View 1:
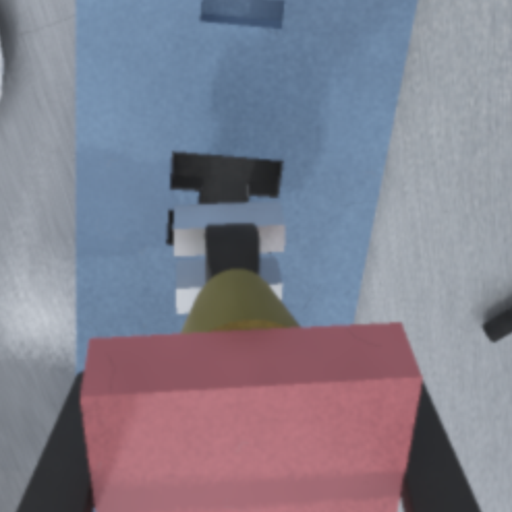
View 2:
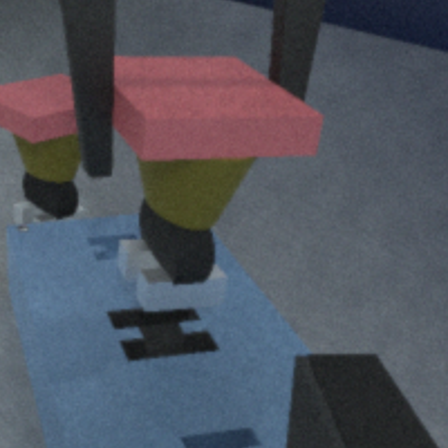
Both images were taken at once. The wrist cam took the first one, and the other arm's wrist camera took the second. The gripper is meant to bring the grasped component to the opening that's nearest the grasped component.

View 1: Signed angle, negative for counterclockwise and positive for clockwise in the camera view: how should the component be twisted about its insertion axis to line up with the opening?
4.9°

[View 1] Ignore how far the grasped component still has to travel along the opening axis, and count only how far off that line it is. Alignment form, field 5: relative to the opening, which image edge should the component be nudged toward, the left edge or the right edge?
Left edge

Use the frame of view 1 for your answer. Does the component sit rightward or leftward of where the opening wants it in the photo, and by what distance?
Rightward, 1.3 mm

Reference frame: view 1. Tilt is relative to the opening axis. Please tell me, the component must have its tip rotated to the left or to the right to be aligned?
To the right.

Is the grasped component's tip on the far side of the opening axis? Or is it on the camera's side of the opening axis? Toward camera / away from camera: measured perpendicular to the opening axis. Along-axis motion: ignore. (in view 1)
far side

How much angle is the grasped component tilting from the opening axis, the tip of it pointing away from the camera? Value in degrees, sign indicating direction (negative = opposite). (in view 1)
-4.0

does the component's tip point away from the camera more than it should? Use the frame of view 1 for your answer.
no
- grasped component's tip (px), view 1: (227, 243)
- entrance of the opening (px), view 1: (223, 203)
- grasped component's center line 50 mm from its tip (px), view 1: (245, 434)
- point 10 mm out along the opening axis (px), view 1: (222, 226)
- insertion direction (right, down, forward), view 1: [-0.01, -0.40, 0.92]
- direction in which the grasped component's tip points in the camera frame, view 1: [-0.09, -0.47, 0.88]
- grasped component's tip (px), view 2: (168, 286)
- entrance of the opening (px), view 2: (161, 330)
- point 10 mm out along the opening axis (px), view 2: (161, 299)
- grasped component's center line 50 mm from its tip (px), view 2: (191, 124)
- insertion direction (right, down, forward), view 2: [0.01, 0.96, 0.26]
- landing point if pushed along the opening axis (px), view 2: (167, 332)
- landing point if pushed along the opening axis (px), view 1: (228, 209)
